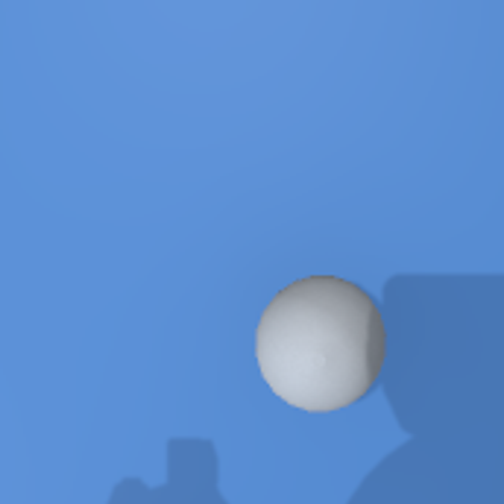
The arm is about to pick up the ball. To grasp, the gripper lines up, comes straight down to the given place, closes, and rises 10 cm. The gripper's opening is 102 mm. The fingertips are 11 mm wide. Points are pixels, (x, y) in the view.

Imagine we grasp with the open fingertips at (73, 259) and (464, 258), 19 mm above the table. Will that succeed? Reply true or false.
false
